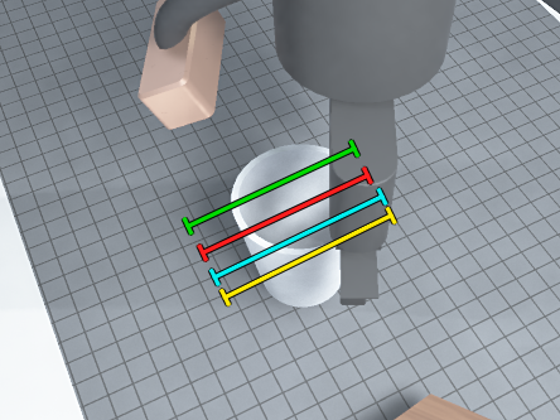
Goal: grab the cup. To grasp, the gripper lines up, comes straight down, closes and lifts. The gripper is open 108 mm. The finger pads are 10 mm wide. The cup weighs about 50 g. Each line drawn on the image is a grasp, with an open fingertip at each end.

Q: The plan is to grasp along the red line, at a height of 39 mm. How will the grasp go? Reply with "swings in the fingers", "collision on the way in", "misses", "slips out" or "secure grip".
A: secure grip
